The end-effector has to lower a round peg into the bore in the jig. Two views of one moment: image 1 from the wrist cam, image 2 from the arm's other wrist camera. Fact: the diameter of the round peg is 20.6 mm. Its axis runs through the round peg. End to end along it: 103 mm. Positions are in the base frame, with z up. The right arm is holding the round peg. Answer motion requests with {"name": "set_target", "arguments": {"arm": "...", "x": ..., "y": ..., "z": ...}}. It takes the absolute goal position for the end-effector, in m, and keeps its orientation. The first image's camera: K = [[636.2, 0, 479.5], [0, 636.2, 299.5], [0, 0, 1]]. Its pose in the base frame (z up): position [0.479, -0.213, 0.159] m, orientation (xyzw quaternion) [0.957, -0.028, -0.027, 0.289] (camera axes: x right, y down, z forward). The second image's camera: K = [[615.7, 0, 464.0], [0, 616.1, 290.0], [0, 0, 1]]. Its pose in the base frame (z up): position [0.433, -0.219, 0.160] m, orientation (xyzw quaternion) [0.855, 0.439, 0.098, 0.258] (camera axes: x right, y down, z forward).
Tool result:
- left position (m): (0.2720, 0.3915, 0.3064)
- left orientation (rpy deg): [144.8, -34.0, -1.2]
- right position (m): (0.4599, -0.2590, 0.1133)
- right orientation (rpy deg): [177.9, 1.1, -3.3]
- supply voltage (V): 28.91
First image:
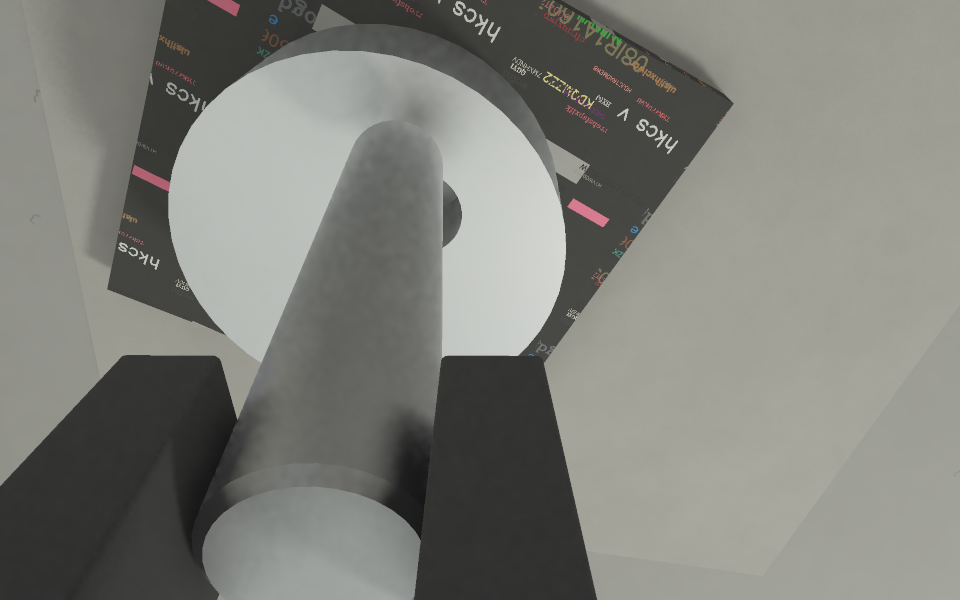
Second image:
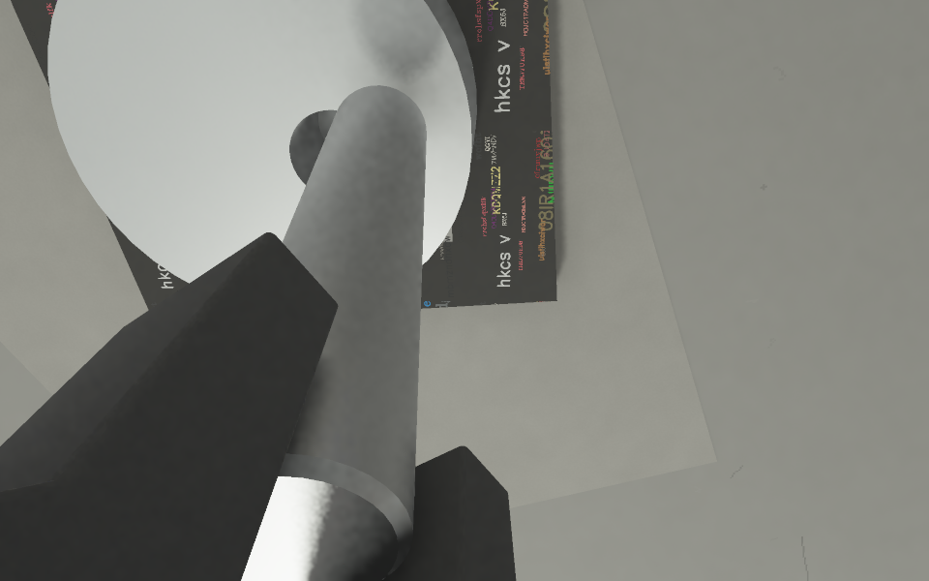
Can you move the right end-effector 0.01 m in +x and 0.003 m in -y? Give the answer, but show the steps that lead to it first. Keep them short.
Now at (0.4599, -0.2590, 0.1133)
Move by (0.0100, -0.0030, 0.0000)
x: 0.4599 + 0.0100 = 0.4699
y: -0.2590 - 0.0030 = -0.2620
z: 0.1133 + 0.0000 = 0.1133
Final answer: {"name": "set_target", "arguments": {"arm": "right", "x": 0.4699, "y": -0.2620, "z": 0.1133}}
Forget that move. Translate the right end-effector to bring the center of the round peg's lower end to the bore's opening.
{"name": "set_target", "arguments": {"arm": "right", "x": 0.4602, "y": -0.2776, "z": 0.0996}}
